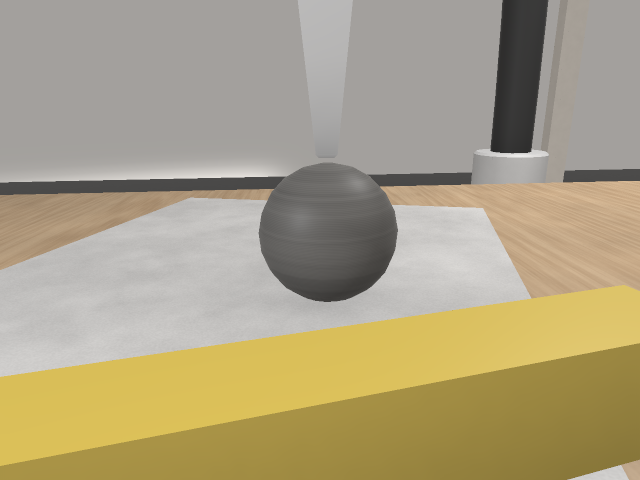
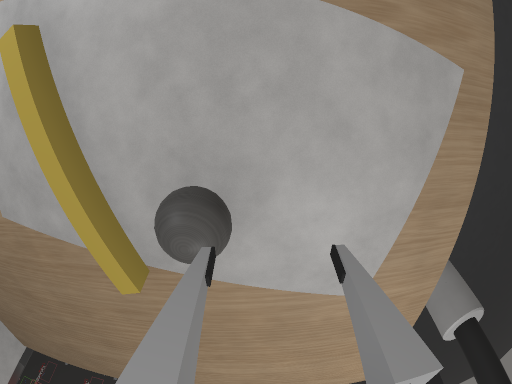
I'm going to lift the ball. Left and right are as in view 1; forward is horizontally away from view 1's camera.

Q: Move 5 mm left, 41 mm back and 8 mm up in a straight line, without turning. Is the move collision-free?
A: Yes.
